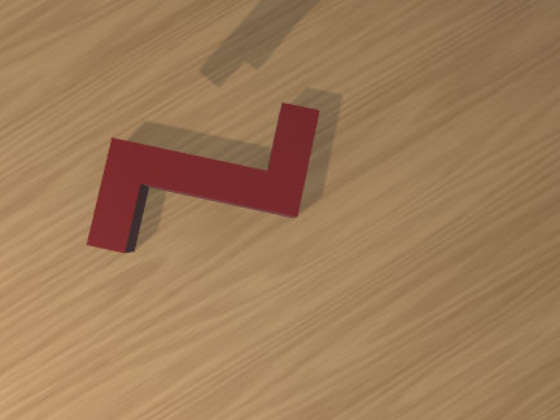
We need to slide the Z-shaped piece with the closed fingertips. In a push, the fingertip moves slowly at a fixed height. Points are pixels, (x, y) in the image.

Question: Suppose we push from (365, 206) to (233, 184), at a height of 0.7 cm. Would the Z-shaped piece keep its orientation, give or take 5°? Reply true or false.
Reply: true

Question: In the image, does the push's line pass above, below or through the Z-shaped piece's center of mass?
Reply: Through it
